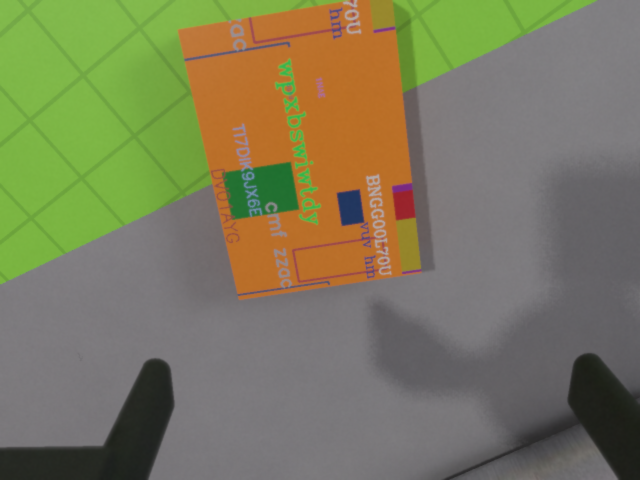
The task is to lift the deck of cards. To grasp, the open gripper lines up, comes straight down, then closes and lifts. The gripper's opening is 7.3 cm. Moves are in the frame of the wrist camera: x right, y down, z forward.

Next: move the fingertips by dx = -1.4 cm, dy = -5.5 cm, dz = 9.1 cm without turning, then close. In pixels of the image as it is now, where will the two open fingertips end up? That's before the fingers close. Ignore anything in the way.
(199, 154) and (415, 152)

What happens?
It's held firmly, and lifts cleanly.

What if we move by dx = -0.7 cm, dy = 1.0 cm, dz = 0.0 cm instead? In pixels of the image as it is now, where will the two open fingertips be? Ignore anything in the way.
(134, 438) and (528, 433)
